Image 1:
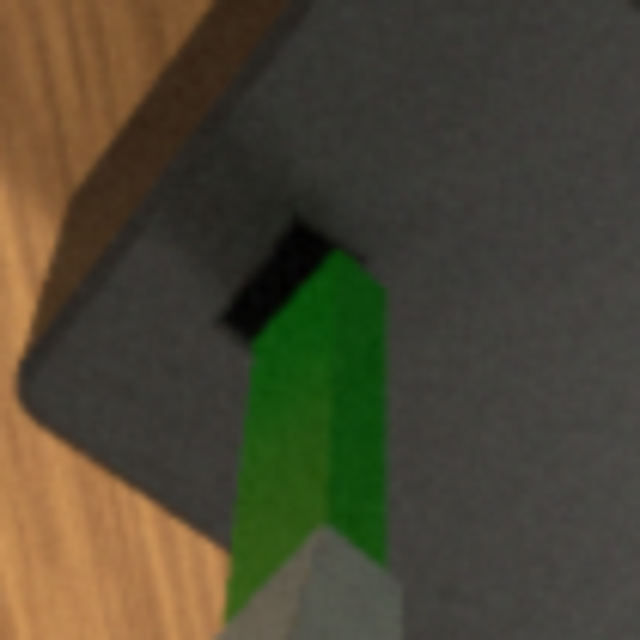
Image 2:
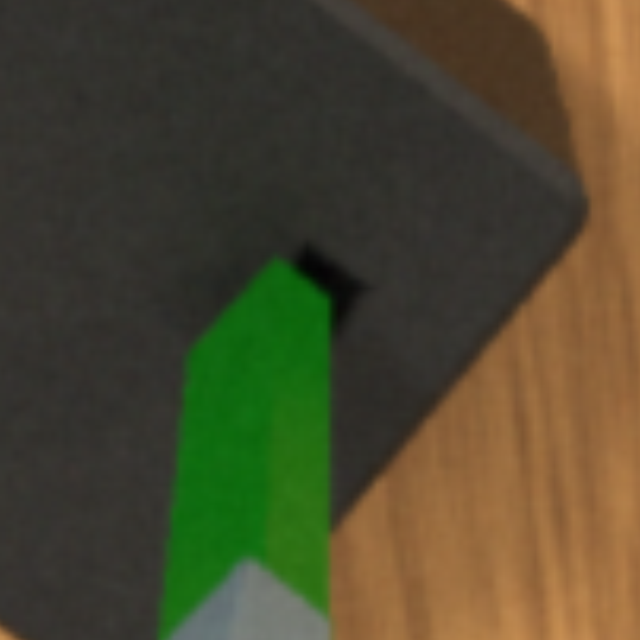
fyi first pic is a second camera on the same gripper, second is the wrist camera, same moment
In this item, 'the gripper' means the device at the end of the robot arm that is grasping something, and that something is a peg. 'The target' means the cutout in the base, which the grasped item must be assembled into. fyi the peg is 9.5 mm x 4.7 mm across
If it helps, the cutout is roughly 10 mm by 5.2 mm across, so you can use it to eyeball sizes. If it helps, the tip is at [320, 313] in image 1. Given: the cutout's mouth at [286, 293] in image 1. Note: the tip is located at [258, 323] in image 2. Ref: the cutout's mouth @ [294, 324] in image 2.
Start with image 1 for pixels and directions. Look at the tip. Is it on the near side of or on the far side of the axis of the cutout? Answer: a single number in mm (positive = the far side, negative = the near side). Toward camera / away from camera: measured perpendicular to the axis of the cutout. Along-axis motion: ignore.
1
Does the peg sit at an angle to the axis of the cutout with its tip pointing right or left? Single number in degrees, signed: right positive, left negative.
0
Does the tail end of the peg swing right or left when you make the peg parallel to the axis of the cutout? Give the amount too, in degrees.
0°
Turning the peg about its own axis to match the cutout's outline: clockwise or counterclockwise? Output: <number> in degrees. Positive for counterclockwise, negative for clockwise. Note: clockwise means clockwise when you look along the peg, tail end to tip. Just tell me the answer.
4
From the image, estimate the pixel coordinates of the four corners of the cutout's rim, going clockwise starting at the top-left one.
[298, 221], [355, 262], [275, 364], [218, 324]
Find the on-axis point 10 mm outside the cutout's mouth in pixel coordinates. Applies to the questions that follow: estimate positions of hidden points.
[282, 343]
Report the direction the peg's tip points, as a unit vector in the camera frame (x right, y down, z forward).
[-0.02, -0.49, 0.87]
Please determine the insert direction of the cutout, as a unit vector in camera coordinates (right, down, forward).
[-0.02, -0.49, 0.87]
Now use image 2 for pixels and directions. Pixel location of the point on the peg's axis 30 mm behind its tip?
[249, 494]
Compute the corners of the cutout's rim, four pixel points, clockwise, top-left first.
[307, 249], [366, 292], [281, 397], [223, 356]
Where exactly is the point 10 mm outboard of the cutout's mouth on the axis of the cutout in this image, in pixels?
[293, 376]
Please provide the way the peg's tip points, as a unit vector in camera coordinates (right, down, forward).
[-0.02, -0.49, 0.87]
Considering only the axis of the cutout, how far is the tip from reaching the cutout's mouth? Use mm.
2 mm
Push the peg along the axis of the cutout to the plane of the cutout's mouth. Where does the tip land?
[258, 313]
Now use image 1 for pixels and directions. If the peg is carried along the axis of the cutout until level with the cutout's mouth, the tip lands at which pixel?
[321, 303]
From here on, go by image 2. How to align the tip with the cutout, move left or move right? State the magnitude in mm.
Right, 3 mm
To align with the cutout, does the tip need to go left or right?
Right
